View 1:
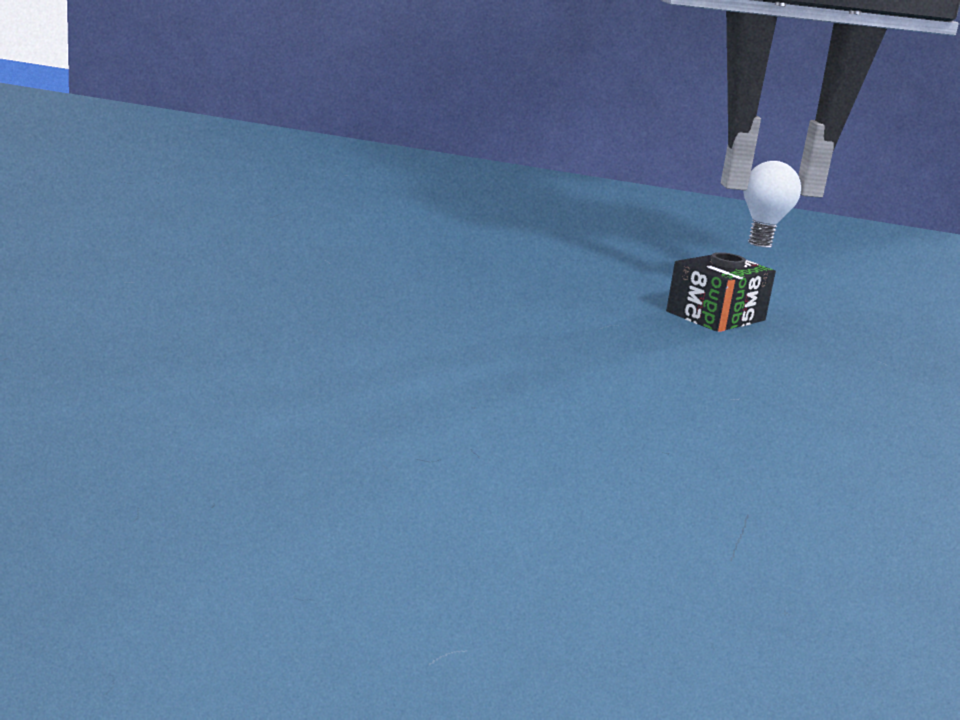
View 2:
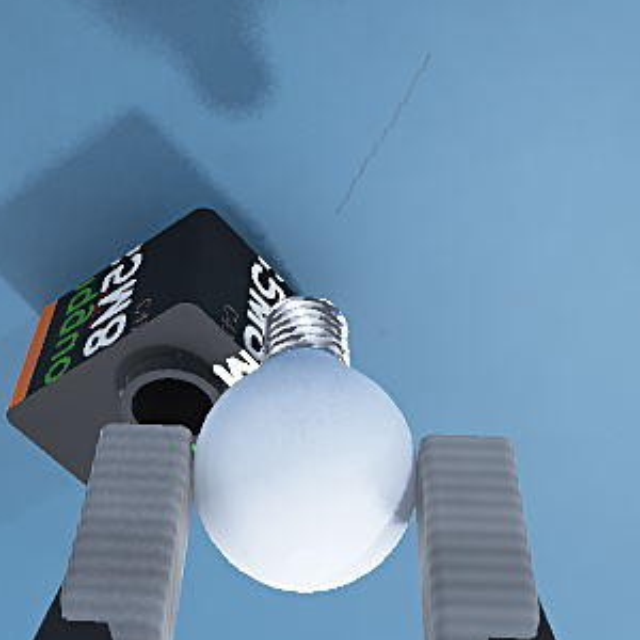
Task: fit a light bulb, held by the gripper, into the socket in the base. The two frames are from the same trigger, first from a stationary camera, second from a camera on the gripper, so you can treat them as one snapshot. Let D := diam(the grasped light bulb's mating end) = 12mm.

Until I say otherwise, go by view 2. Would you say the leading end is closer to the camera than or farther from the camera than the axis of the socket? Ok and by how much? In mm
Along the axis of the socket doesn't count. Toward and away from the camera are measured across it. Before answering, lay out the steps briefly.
View 2: leading end at (304, 326), socket at (172, 409)
View 1: leading end at (759, 244), socket at (728, 257)
Let g be the gap along the axis, d the offset away from view 2's camera, and s the offset to the right in view 2
s ≈ 17.5 mm
In view 2 it looks -14.0 mm out along the axis: 0.71 g + 0.71 d - 0.05 s = -14.0
In view 1 it looks 8.4 mm out along the axis: 0.97 g - 0.24 d + 0.05 s = 8.4
Solving: g = 2.6 mm, d = -21.0 mm
So: closer, 21.0 mm
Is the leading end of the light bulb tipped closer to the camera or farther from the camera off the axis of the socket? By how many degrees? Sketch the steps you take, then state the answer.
If it were straight, the light bulb would be seen about 40° from end-on
It's seen about 38° from end-on
Its tail end leans 40 - 38 = 2° closer to the camera, so its leading end points farther from the camera
So: farther, 2 deg
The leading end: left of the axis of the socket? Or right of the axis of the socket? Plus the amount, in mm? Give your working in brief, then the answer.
Leading end at (304, 326), socket at (172, 409)
Gap along the axis ≈ 2.5 mm
Pushed straight in, it lands at (305, 315)
Its miss has a component of 120.1 px right
Scale that way ≈ 6.88 px/mm
Offset = 120.1 / 6.88 = 17.5 mm
So: right, 17.5 mm
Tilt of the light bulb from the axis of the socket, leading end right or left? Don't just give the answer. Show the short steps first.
Leading end at (304, 326)
30 mm back along its center line: (305, 487)
If it were straight, that would be at (296, 493)
The difference has a component of 7.8 px right
At about 8.58 px/mm, that's 7.8 / 8.58 = 0.9 mm
Its tail end leans asin(0.9 / 30) = 2° that way, so its leading end points left
So: left
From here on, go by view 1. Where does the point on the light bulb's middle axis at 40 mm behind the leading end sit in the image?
(777, 163)
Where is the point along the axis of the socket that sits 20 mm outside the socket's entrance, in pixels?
(736, 215)
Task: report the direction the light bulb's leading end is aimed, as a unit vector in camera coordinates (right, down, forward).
[-0.14, 0.94, 0.33]
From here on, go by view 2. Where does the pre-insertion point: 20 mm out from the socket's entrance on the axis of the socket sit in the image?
(153, 514)
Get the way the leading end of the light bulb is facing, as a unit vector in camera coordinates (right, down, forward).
[0.01, -0.51, 0.86]
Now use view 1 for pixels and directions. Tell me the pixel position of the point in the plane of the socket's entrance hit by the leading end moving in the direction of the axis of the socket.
(758, 249)
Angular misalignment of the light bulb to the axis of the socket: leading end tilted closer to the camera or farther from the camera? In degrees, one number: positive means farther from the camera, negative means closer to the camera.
-3
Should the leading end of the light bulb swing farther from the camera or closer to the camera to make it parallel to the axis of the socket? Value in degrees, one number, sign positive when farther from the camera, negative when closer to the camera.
3
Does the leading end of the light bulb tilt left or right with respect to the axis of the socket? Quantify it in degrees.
left, 1 deg
